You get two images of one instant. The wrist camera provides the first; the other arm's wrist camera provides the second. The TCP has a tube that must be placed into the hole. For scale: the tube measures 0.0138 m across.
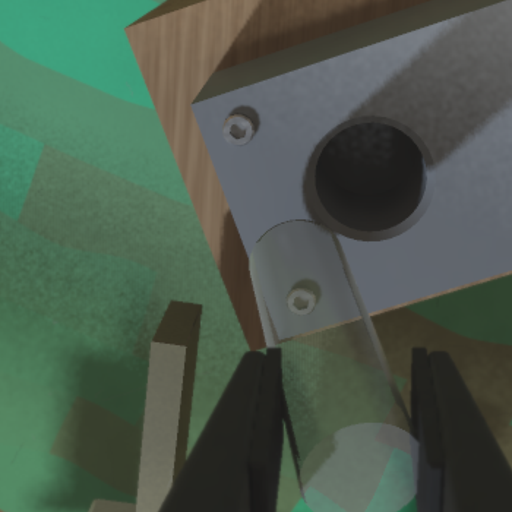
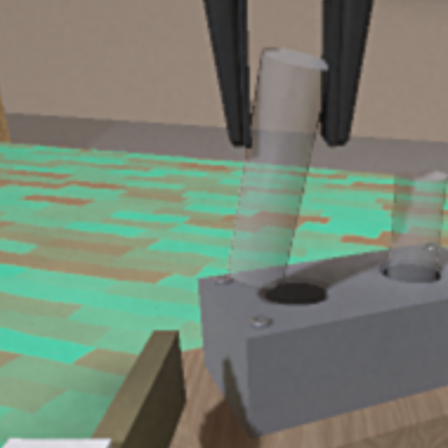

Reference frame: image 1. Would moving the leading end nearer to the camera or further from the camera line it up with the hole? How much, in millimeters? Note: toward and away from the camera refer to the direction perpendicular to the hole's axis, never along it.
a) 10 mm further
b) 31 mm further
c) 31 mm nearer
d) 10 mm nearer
d
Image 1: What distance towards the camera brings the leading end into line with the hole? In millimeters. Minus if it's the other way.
10
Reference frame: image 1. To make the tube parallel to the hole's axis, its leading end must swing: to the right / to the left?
Right
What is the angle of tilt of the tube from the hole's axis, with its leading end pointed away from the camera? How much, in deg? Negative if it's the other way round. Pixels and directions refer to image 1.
-9
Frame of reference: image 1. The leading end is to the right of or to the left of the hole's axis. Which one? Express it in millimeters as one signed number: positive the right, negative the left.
-11
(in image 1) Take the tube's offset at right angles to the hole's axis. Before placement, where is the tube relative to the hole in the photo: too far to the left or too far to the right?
It's too far to the left.
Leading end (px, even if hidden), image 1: [295, 259]
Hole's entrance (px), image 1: [371, 180]
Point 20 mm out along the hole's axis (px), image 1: [374, 219]
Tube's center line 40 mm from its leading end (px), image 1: [346, 422]
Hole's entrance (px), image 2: [297, 290]
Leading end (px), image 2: [255, 275]
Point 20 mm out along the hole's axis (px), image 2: [297, 216]
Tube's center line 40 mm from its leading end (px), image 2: [287, 107]
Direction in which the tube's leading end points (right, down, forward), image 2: [-0.22, 0.80, 0.56]
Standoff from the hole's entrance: 8 mm
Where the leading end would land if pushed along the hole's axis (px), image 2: [256, 307]
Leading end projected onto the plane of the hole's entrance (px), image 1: [298, 241]
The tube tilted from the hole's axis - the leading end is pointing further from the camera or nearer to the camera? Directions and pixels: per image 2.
Further
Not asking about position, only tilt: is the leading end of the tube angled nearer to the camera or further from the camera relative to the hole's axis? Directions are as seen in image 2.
Further
